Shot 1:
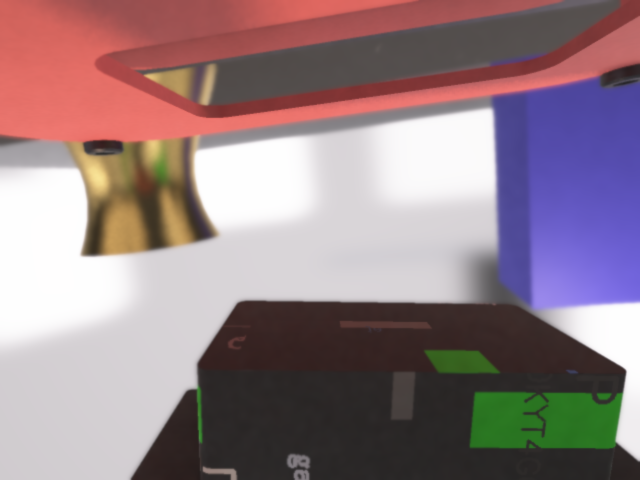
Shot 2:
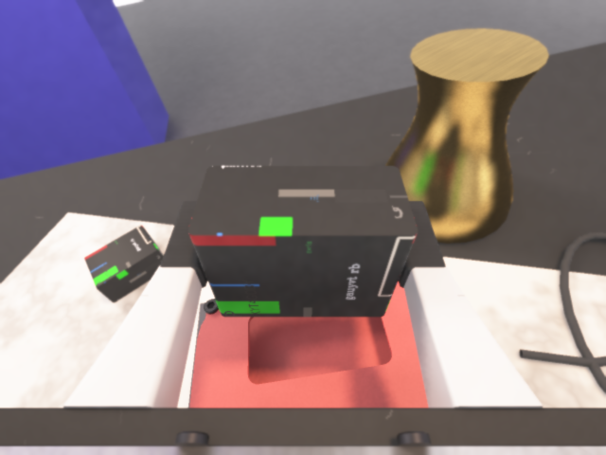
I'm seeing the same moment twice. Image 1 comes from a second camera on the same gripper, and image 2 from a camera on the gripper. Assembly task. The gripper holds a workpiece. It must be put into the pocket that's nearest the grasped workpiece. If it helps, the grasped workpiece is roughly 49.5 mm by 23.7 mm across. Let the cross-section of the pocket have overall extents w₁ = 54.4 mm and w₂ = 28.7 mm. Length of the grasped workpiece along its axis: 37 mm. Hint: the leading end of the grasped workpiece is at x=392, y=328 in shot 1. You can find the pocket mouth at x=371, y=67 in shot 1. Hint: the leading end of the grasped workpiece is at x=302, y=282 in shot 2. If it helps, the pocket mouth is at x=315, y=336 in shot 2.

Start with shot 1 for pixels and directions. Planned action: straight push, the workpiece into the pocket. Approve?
Not yet. Tilt the workpiece's tail end 8° right, pivoting on its leading end. Roll it 6° counterclockwise, as seen from its tail end. Shift the workpiece 3 mm towards the camera. Then push it straight in.

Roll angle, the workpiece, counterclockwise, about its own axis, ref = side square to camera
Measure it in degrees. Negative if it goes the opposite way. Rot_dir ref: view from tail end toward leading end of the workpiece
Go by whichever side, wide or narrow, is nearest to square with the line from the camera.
-14

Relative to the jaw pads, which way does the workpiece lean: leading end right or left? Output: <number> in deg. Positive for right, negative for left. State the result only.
0
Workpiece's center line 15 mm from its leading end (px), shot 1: x=387, y=422
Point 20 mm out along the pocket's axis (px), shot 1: x=385, y=230
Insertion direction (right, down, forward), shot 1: [-0.11, -0.98, -0.14]
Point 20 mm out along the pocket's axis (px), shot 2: x=309, y=313
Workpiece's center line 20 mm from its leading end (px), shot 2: x=302, y=243
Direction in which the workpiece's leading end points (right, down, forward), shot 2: [0.00, 0.67, 0.75]
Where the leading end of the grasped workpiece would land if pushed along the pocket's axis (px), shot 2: x=314, y=328
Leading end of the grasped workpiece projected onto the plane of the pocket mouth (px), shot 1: x=370, y=76
